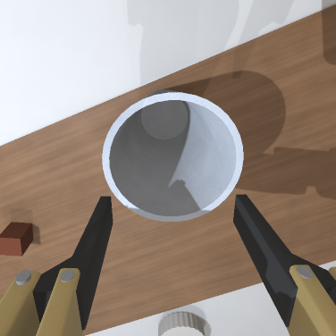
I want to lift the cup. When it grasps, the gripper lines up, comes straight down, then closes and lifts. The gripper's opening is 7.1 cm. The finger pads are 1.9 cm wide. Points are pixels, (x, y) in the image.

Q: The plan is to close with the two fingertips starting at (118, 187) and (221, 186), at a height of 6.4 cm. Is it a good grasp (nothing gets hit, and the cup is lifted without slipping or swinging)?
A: No
